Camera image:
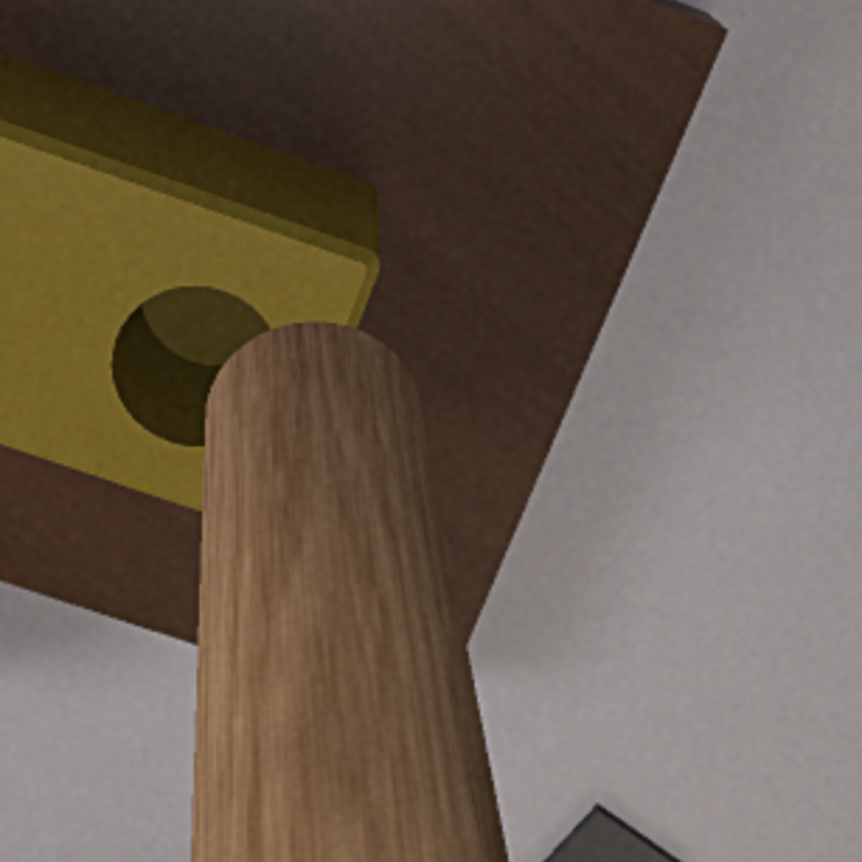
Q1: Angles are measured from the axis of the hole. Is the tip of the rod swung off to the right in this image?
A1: No.
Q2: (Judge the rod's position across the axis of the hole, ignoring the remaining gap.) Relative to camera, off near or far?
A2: Near
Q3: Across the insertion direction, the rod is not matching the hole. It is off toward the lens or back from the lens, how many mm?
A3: Toward the lens, 21 mm.
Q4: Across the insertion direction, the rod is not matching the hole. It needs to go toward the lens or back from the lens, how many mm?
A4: Back from the lens, 21 mm.
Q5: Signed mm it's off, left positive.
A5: -16 mm
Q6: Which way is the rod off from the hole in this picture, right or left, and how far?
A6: Right, 16 mm
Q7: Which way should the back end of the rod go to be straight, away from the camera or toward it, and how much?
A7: Toward the camera, 6 degrees.
